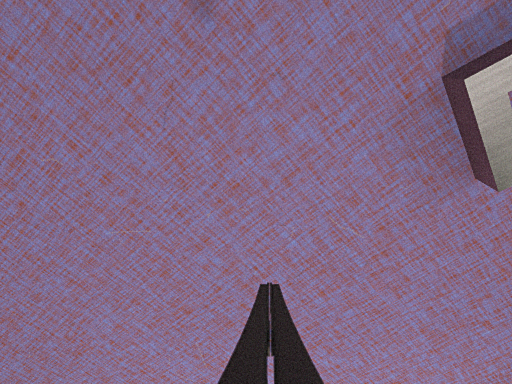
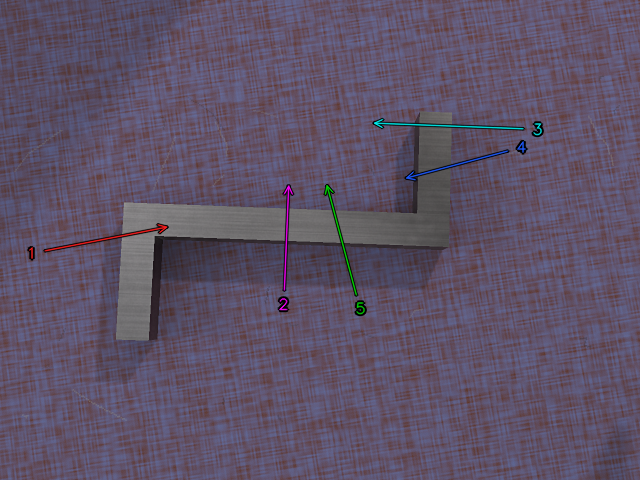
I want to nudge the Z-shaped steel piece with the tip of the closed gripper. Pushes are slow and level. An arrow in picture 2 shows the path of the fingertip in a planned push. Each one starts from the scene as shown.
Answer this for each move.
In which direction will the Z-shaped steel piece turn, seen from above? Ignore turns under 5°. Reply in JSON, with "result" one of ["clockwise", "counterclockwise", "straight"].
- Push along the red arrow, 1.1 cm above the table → {"result": "straight"}
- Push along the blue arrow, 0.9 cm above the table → {"result": "straight"}
